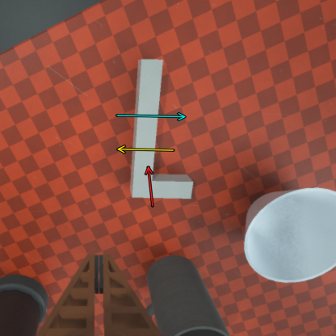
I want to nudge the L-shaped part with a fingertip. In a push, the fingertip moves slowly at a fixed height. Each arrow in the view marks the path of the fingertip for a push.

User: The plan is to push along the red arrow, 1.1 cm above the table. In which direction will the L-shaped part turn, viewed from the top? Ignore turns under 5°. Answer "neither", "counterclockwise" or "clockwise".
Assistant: neither
